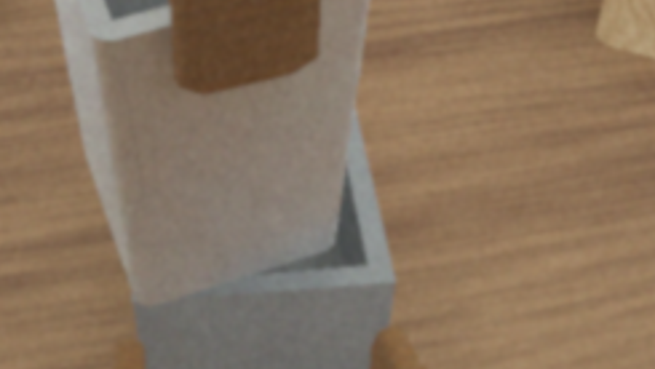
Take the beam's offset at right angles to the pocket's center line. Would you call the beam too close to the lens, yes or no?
Yes
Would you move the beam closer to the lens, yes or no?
No
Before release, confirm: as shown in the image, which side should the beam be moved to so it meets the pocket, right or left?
Right
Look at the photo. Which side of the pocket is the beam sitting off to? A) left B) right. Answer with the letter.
A
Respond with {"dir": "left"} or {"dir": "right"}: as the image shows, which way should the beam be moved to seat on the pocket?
{"dir": "right"}
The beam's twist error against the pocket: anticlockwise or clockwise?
The twist error is anticlockwise.
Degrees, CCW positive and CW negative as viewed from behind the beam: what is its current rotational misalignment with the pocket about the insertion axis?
15°
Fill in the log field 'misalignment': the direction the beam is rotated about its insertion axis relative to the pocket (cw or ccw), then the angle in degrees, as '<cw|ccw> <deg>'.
ccw 15
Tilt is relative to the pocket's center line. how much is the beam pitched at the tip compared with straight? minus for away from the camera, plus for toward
-13°
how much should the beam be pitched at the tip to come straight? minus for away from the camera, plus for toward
+13°
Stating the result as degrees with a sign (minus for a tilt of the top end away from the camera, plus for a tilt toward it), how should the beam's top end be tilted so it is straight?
-13°
